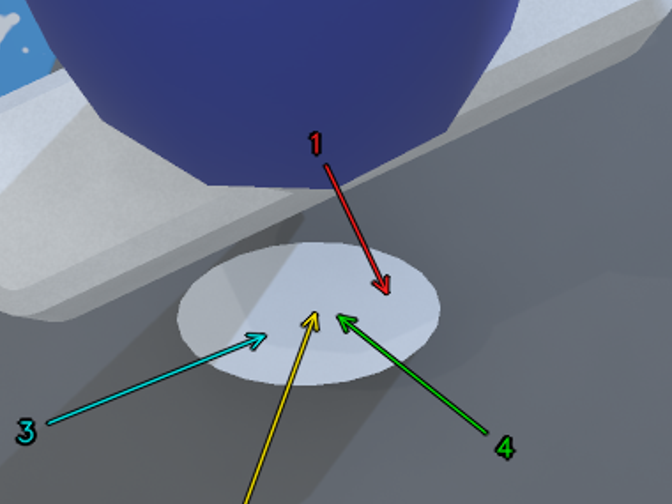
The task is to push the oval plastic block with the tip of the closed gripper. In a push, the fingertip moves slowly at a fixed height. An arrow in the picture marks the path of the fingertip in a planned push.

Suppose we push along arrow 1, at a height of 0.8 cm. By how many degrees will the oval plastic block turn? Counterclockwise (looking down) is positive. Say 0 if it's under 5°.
-30
